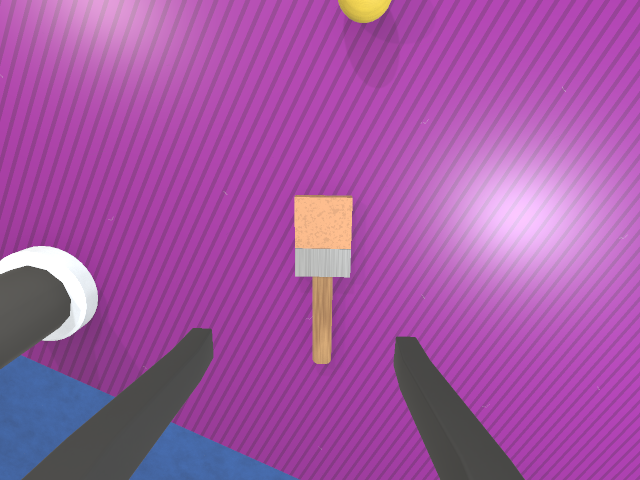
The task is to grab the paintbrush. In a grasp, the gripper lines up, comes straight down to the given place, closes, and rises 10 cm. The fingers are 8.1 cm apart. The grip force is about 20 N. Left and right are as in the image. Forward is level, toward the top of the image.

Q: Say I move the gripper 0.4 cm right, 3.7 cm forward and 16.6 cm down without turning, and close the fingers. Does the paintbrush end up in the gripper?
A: Yes
